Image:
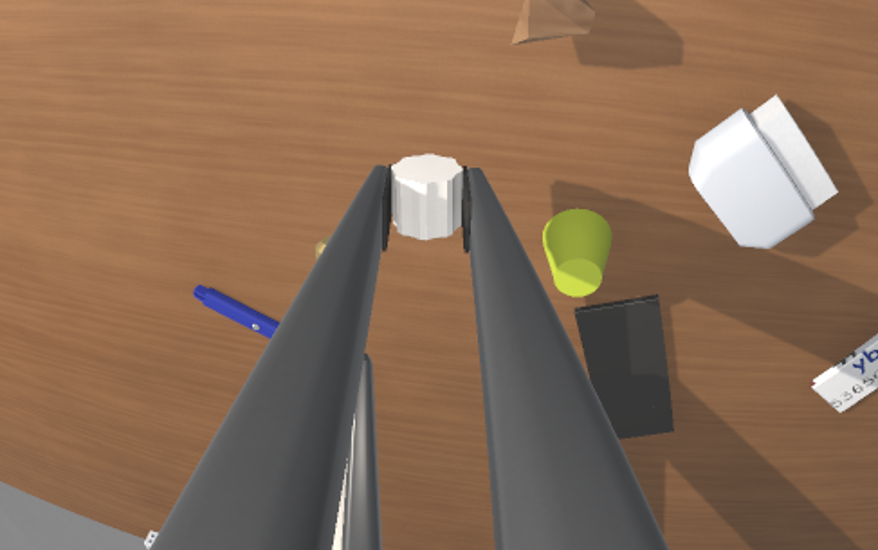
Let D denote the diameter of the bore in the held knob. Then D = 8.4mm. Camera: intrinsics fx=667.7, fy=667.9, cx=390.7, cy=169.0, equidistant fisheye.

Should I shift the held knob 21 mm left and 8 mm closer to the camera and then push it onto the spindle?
No. Tilt the held knob's rear end 2° right and 4° farther from the camera, pivoting on its leading end. Then make that move, and slide it straight on.
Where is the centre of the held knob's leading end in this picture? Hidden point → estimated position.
x=427, y=223
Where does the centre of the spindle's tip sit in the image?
x=333, y=241
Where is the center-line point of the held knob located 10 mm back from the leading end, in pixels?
x=426, y=184
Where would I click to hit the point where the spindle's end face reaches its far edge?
x=334, y=235
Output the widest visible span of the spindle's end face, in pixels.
23 px
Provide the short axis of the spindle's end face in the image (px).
10 px
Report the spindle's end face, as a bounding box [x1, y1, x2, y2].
[321, 235, 344, 246]
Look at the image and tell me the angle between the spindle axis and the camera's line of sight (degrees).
64°
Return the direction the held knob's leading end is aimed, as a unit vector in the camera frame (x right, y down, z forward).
[0.04, 0.91, 0.41]
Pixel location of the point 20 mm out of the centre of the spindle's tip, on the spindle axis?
x=330, y=156
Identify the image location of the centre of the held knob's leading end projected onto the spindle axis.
x=333, y=238
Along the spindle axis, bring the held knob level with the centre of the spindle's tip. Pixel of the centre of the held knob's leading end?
x=427, y=226
